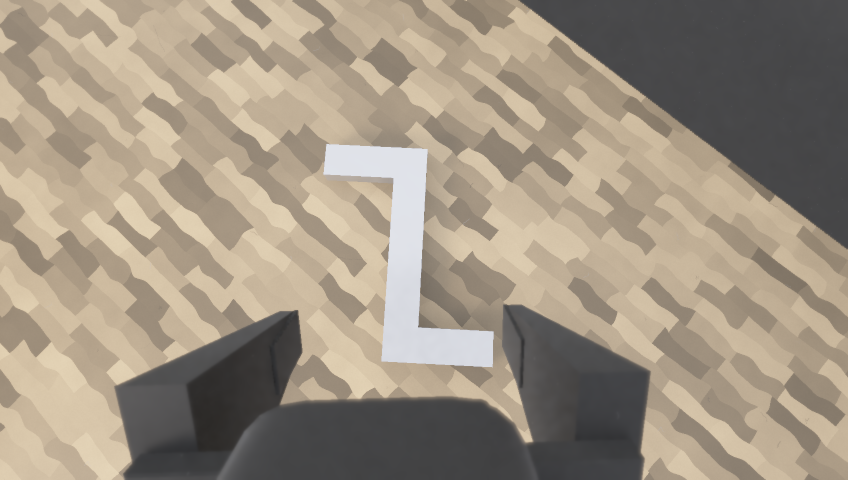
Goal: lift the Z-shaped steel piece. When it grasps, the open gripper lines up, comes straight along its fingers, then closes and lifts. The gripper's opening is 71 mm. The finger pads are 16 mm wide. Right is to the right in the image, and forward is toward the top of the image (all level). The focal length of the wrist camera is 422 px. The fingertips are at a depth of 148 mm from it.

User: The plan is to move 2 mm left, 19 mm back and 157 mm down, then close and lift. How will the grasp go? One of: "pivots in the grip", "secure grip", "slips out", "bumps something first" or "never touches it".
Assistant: bumps something first

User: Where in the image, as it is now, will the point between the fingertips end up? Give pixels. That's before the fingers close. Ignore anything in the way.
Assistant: [409, 350]

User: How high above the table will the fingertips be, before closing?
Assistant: -22 mm

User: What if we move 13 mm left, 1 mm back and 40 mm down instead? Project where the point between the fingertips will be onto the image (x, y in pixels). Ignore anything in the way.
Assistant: [377, 328]

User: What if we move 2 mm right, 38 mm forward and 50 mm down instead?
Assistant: [410, 245]
